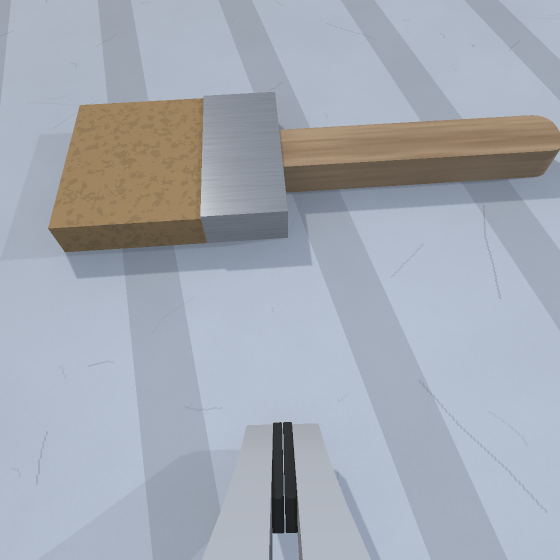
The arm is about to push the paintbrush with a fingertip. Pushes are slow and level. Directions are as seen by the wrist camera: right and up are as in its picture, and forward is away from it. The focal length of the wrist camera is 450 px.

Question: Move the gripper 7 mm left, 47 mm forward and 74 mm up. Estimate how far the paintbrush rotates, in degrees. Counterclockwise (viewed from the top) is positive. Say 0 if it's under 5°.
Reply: 0
